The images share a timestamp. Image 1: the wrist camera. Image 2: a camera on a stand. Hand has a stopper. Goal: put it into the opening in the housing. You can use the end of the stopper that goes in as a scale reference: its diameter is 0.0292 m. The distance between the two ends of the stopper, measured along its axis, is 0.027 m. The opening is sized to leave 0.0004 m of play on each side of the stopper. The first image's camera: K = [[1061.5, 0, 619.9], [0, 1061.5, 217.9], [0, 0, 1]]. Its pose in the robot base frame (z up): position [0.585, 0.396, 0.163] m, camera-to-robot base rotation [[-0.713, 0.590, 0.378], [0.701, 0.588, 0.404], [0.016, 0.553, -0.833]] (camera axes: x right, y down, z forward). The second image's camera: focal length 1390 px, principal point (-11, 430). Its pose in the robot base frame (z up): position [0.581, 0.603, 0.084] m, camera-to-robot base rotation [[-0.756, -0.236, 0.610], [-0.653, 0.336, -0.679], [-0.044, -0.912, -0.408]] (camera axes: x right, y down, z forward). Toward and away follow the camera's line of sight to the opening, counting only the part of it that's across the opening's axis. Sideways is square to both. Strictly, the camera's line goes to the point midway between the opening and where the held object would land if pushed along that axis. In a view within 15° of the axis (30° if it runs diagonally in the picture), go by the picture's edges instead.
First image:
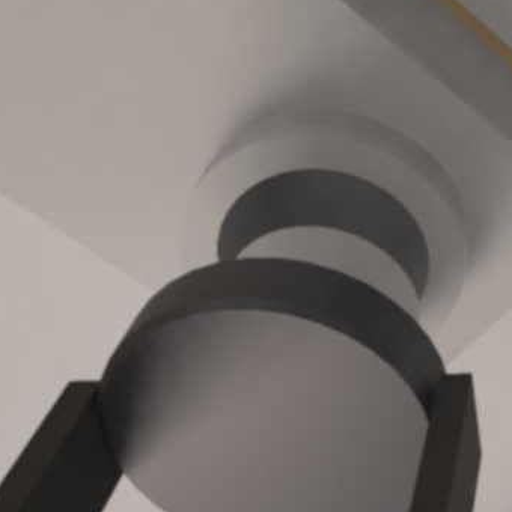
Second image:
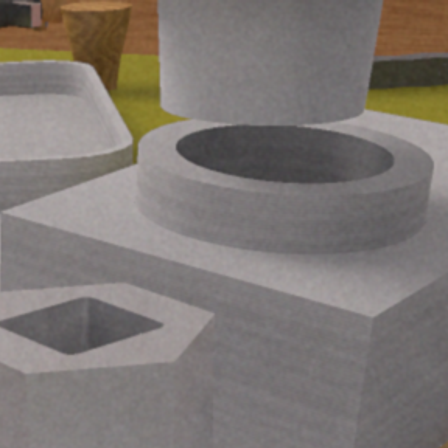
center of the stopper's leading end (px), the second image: (261, 106)
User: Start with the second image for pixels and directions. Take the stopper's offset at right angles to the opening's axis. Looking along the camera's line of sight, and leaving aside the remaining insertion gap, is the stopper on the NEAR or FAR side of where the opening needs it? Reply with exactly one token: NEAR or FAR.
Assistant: NEAR
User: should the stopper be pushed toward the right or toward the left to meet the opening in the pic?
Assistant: toward the right
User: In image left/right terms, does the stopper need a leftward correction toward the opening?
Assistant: No
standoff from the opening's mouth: 6.4 mm
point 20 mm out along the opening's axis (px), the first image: (298, 344)
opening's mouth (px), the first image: (324, 260)
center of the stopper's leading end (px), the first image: (322, 308)
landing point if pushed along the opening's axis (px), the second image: (256, 152)
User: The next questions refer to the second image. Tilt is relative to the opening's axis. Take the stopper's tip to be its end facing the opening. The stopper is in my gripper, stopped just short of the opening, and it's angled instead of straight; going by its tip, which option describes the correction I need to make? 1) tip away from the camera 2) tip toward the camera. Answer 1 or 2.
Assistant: 1
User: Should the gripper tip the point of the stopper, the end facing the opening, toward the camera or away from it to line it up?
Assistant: Away from it
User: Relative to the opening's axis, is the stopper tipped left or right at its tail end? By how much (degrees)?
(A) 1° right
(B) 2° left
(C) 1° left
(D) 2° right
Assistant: B
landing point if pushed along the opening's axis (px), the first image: (330, 283)
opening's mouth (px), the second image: (283, 151)
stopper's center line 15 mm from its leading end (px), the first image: (295, 377)
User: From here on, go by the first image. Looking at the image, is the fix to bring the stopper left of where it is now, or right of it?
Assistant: The fix is to bring it left.
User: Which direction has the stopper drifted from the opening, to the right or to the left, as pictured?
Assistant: It has drifted to the right.
